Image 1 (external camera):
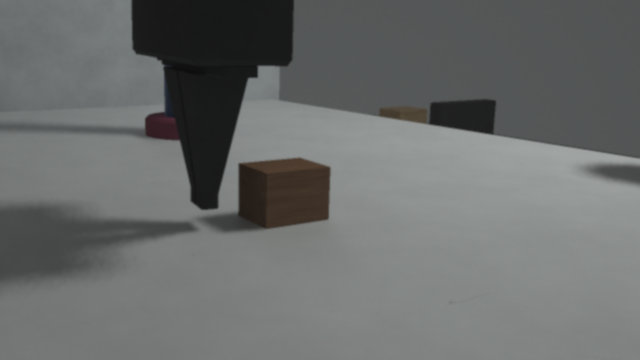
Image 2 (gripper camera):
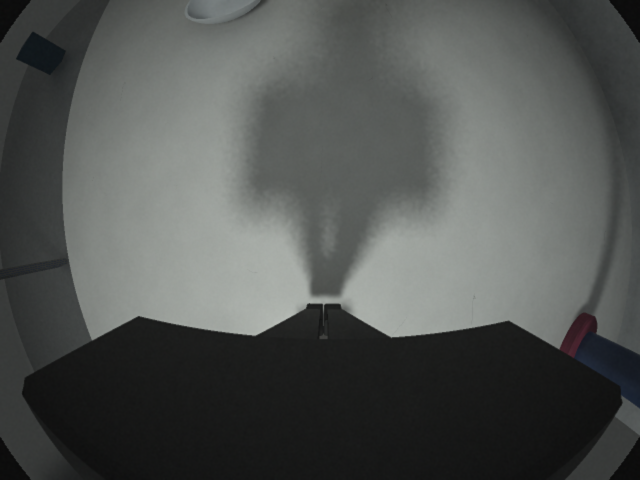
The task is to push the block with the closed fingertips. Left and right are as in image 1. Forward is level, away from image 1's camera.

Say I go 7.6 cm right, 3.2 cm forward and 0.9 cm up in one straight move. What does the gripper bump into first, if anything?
The block
